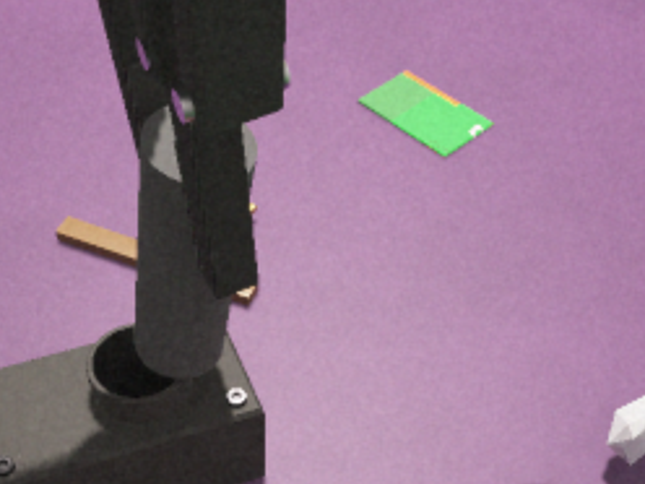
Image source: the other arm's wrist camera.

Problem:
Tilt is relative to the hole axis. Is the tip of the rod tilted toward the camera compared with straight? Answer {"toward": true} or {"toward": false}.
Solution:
{"toward": false}
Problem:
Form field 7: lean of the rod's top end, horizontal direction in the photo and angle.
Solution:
Right, 8°
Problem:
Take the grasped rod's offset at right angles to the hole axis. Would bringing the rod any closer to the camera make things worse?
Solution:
No
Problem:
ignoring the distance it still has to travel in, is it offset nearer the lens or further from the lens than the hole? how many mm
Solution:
further from the lens, 3 mm
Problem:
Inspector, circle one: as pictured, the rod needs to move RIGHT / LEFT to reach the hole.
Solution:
Left
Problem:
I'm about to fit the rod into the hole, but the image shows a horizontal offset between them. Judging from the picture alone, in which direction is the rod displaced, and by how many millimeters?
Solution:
Right, 11 mm.
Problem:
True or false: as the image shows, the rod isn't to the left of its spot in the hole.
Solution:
True
